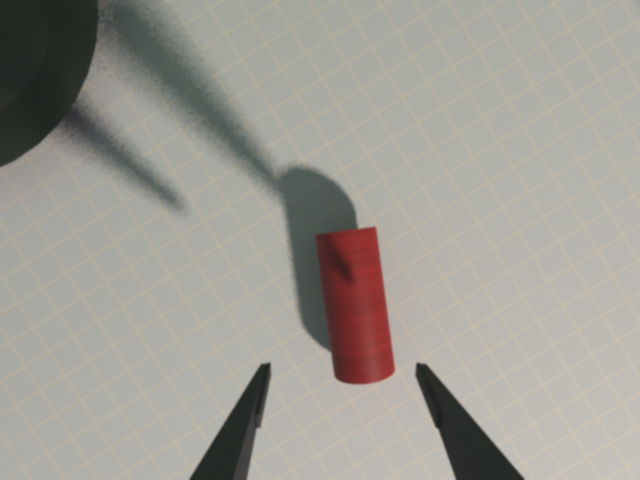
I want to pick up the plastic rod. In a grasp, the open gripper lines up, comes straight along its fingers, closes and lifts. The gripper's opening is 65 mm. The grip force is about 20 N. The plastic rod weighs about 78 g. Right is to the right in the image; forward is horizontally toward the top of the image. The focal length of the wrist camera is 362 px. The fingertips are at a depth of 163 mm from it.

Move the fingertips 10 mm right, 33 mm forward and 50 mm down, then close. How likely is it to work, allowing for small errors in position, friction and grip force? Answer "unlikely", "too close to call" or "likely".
likely

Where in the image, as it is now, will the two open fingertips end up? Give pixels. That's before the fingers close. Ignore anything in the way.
(299, 280) and (410, 280)

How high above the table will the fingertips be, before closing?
19 mm

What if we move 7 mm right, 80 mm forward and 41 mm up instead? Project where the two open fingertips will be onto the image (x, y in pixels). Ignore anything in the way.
(275, 177) and (470, 177)

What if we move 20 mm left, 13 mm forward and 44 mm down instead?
(247, 317) and (361, 317)

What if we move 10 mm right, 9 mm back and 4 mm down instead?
(294, 385) and (435, 385)

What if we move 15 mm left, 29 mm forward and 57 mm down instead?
(258, 285) and (365, 285)
